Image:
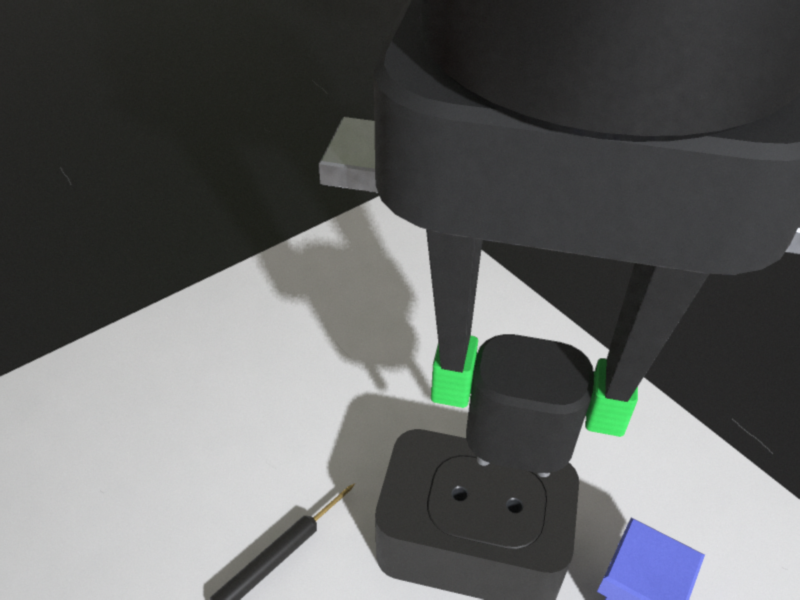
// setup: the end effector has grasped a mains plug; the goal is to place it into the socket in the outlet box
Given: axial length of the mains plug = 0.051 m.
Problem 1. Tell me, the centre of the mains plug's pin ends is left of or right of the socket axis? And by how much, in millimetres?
Right, 6.1 mm
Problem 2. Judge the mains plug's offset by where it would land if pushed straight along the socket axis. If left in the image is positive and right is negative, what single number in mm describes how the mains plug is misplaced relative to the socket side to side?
-6.1 mm
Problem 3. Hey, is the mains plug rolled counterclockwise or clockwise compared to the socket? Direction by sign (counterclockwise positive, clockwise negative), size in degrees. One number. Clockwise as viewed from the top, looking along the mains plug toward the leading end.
1
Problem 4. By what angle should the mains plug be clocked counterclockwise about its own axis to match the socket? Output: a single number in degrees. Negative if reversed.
-1
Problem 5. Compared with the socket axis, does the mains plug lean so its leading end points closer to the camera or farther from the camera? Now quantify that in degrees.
Farther, 1°
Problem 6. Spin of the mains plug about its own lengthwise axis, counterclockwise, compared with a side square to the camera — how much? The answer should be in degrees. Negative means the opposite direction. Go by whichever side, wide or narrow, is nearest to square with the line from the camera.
4
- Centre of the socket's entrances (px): [487, 499]
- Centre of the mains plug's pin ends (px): [513, 466]
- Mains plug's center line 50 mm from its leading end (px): [534, 370]
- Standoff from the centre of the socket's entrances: 23.9 mm
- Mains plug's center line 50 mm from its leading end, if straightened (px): [534, 367]
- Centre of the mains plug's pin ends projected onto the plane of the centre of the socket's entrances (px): [504, 503]
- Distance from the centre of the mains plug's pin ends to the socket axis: 6.1 mm
